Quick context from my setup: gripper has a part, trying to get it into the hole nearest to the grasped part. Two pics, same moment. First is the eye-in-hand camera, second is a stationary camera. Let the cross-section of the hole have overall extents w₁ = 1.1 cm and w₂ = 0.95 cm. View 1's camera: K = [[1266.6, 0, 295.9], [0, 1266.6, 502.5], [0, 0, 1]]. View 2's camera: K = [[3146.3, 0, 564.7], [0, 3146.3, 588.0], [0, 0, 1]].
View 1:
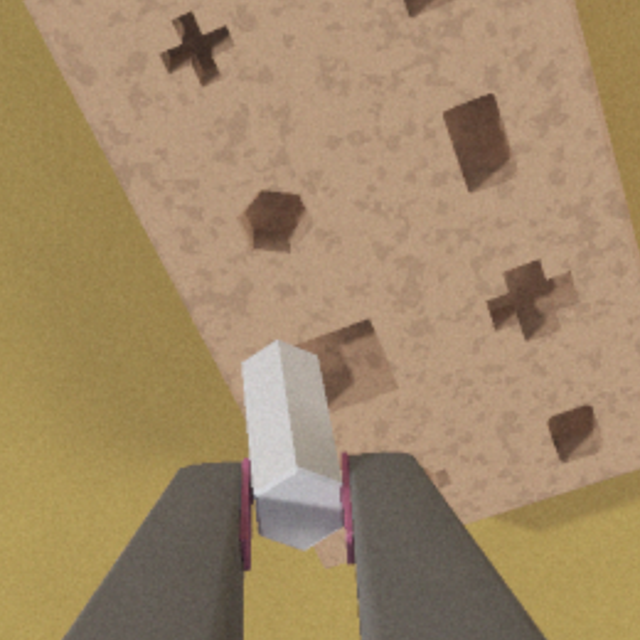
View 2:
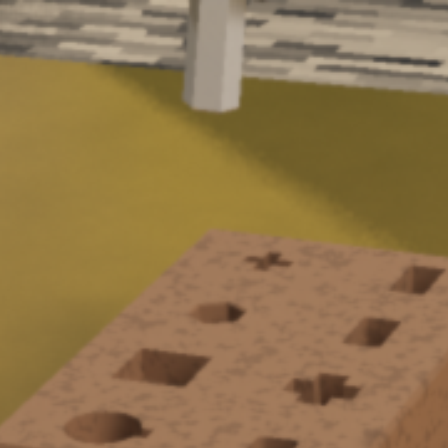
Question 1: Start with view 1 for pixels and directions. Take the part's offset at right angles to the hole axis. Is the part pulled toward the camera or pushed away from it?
pulled
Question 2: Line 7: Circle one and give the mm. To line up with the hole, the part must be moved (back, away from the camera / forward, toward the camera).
Back, away from the camera, 0.6 mm
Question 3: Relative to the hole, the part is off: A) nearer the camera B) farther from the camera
A
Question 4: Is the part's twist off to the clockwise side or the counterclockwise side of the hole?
clockwise
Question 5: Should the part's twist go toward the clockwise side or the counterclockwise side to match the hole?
counterclockwise
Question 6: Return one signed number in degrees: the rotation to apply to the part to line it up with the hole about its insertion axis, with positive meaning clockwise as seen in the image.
-18
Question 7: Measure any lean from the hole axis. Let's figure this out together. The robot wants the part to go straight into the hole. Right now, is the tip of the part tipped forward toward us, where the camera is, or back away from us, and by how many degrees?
Back away from us, 6 degrees.
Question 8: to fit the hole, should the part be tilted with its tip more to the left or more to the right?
right
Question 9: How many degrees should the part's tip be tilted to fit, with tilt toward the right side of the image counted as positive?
3°
